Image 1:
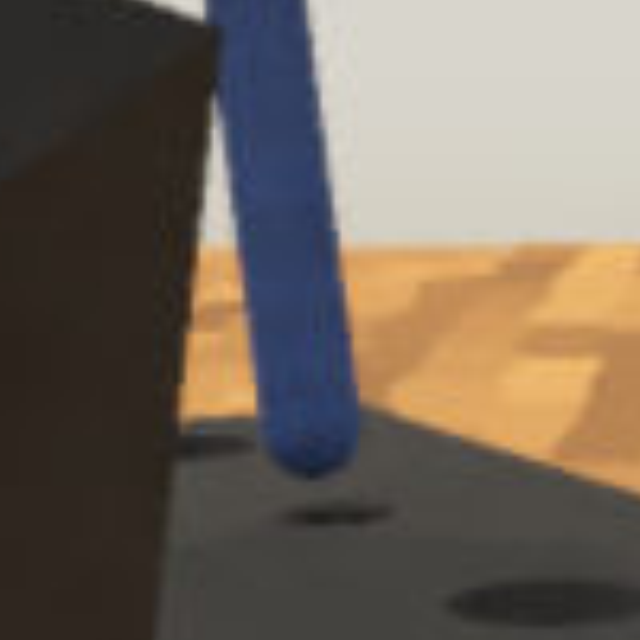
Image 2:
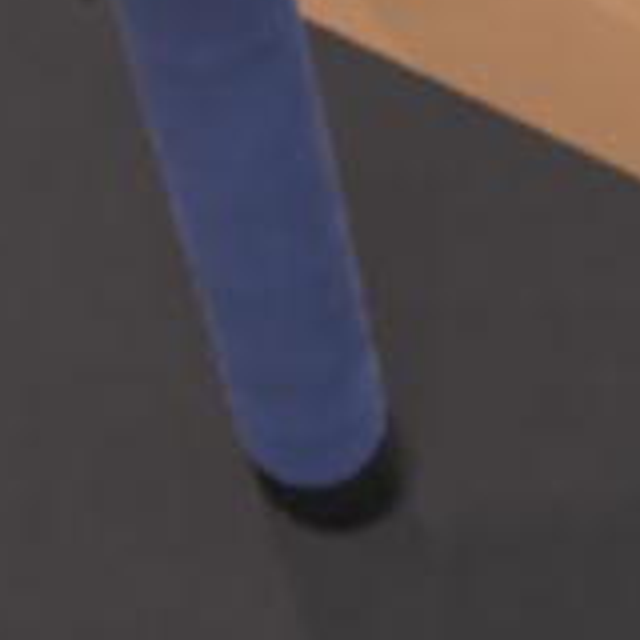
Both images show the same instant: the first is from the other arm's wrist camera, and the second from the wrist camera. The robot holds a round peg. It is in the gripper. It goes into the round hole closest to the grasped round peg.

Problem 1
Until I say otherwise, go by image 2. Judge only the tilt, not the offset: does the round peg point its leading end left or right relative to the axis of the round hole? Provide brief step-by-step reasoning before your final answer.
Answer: Leading end at (320, 448)
30 mm back along its center line: (222, 64)
If it were straight, that would be at (408, 150)
The difference has a component of 205.3 px left
At about 24.26 px/mm, that's 205.3 / 24.26 = 8.5 mm
Its tail end leans asin(8.5 / 30) = 16° that way, so its leading end points right
Answer: right

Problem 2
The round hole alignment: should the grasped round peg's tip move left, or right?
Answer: right

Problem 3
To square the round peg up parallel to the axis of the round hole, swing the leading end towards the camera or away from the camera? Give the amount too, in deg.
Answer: 4° away

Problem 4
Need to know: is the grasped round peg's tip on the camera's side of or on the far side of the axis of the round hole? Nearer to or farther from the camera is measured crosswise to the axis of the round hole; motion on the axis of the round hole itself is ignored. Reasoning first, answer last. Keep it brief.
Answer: Image 2: leading end at (320, 448), round hole at (332, 451)
Image 1: leading end at (318, 477), round hole at (338, 513)
Let g be the gap along the axis, d the offset away from image 2's camera, and s the offset to the right in image 2
s ≈ -0.6 mm
In image 2 it looks -0.1 mm out along the axis: 0.41 g + 0.91 d + 0.01 s = -0.1
In image 1 it looks 2.6 mm out along the axis: 0.98 g + 0.1 d - 0.15 s = 2.6
Solving: g = 2.7 mm, d = -1.3 mm
Answer: camera's side
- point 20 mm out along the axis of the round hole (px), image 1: (328, 230)
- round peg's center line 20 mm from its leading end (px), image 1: (281, 197)
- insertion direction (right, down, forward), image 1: [0.02, 0.94, 0.35]
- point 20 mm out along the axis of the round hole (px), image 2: (387, 271)
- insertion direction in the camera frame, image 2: [-0.07, 0.63, 0.78]
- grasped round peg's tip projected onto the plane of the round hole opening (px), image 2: (314, 469)
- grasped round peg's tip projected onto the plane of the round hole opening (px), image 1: (319, 514)

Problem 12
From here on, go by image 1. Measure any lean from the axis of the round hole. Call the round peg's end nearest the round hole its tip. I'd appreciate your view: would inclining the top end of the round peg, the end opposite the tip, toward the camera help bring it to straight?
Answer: Yes
